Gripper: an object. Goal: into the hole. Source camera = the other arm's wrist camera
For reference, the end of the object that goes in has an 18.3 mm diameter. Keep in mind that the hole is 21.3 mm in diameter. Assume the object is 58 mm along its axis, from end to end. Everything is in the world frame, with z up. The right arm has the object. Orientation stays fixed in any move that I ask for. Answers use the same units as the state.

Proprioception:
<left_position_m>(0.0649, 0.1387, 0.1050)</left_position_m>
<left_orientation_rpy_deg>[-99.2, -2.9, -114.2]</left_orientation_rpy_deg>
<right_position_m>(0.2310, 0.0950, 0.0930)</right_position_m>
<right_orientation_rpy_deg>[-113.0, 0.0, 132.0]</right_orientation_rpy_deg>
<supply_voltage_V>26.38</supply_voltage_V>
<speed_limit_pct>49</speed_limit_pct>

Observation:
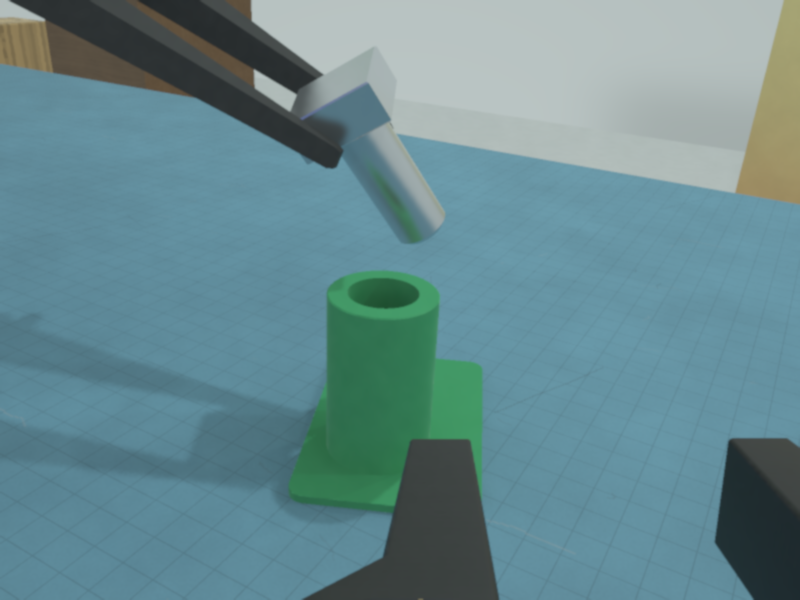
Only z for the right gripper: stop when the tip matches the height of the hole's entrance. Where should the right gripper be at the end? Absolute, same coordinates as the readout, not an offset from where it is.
(0.2310, 0.0950, 0.0875)
